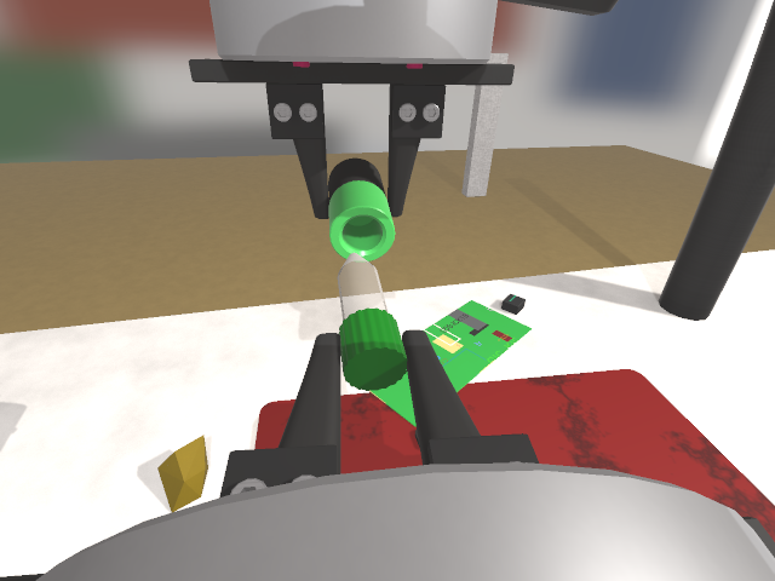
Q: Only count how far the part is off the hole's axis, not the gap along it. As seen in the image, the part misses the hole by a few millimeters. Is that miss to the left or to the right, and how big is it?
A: To the left, 3.6 mm
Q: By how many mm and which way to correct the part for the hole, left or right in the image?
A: 3.6 mm right
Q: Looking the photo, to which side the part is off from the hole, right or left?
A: Left
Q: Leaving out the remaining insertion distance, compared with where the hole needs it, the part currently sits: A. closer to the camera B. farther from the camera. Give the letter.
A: A
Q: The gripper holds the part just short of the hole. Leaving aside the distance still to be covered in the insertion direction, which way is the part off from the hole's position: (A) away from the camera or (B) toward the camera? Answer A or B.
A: B
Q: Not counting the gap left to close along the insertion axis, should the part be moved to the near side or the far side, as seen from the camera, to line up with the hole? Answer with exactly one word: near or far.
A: far
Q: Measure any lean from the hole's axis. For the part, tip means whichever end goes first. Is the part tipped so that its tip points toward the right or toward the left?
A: Its tip points toward the left.
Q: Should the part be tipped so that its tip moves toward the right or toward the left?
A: Its tip should move toward the right.
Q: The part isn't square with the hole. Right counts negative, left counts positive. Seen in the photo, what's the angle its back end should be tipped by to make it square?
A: 2.9°
